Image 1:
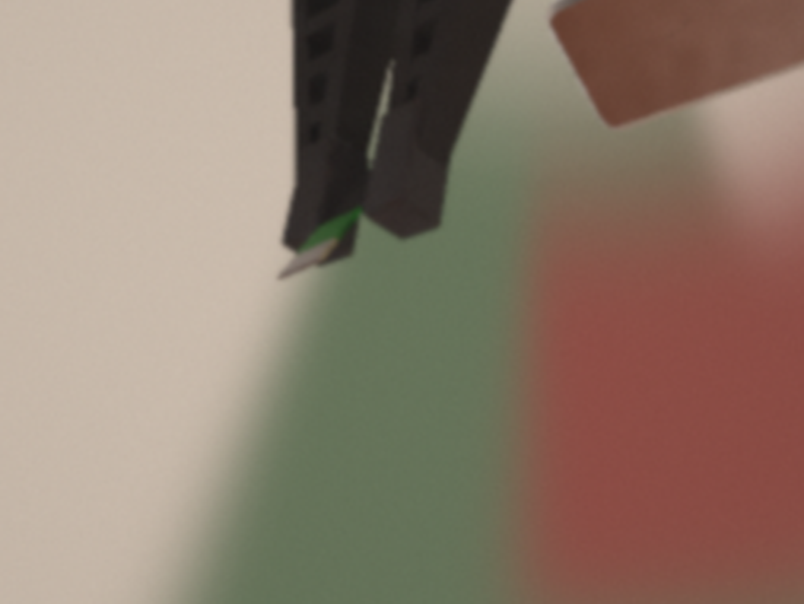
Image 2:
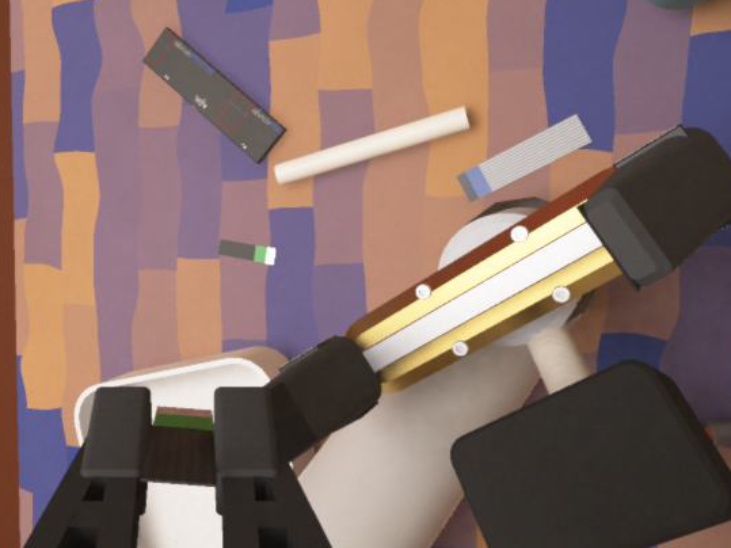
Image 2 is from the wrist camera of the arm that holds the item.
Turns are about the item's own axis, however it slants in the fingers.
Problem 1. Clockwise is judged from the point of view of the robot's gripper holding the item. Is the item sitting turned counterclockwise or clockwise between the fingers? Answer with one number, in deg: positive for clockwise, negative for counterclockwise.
5

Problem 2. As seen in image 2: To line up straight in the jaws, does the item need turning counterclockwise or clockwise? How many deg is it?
counterclockwise, 5°

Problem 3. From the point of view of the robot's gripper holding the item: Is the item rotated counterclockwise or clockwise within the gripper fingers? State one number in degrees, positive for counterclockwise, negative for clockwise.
-5

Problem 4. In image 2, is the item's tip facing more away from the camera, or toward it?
away

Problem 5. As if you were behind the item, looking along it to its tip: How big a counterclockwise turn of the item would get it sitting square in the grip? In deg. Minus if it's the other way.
5
